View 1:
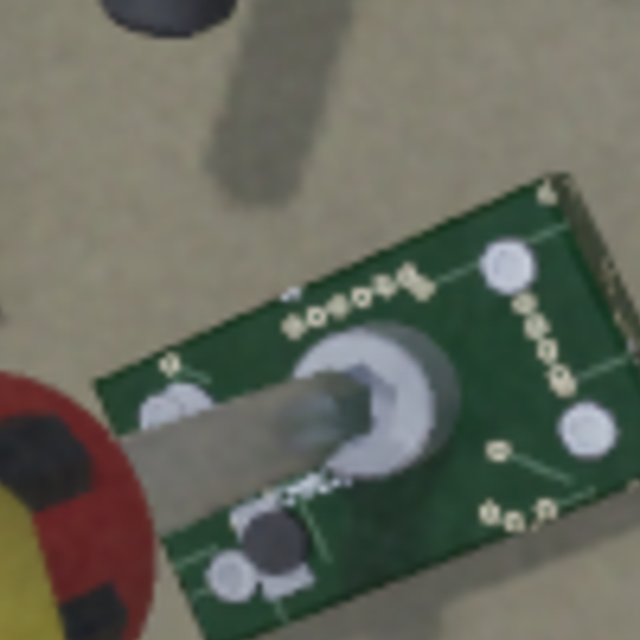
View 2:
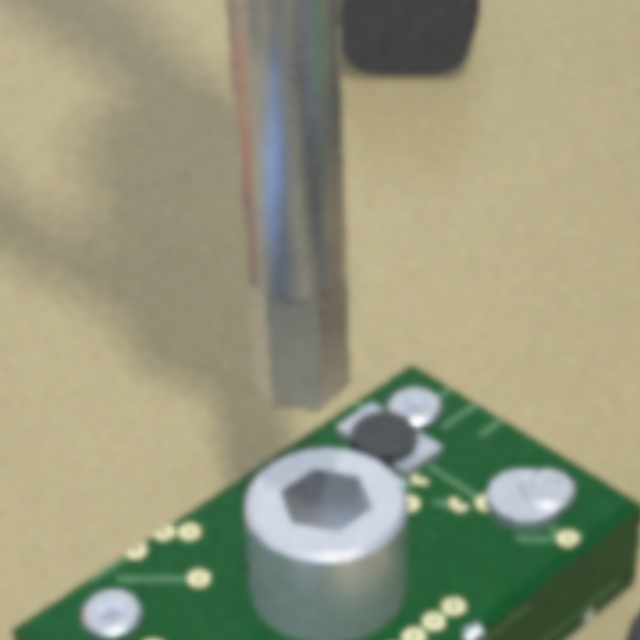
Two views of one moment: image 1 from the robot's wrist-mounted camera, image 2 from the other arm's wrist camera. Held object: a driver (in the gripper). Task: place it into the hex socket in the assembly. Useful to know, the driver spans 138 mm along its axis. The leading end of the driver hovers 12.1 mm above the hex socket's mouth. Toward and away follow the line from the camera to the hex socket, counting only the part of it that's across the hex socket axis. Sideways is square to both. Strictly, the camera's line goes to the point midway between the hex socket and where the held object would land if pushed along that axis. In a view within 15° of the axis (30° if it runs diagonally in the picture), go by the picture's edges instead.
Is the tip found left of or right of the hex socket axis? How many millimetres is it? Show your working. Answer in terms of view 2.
Tip at (301, 385), hex socket at (326, 499)
Gap along the axis ≈ 12.1 mm
Pushed straight in, it lands at (305, 513)
Its miss has a component of 20.6 px left
Scale that way ≈ 13.77 px/mm
Offset = 20.6 / 13.77 = 1.5 mm
=> 1.5 mm left

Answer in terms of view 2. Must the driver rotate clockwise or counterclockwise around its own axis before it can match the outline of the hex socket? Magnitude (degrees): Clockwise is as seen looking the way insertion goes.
11 degrees clockwise

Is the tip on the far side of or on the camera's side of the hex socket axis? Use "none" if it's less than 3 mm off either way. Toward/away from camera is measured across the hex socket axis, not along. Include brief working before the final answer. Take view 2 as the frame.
View 2: tip at (301, 385), hex socket at (326, 499)
View 1: tip at (336, 410), hex socket at (358, 405)
Let g be the gap along the axis, d the offset away from view 2's camera, and s the offset to the right in view 2
s ≈ -1.5 mm
In view 2 it looks 7.8 mm out along the axis: 0.72 g + 0.69 d + 0.01 s = 7.8
In view 1 it looks -0.1 mm across the axis (down is positive): 0.78 d - 0.63 s = -0.1
Solving: g = 12.1 mm, d = -1.3 mm
=> none
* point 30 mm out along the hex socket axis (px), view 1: (238, 446)
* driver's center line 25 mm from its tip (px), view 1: (234, 450)
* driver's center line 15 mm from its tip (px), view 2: (292, 203)
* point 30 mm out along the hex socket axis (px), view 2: (317, 152)
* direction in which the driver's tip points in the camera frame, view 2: [0.04, 0.75, 0.66]
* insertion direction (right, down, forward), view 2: [0.03, 0.75, 0.66]
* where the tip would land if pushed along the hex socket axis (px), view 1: (380, 395)

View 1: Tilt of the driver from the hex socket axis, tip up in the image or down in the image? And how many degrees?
1 degree up
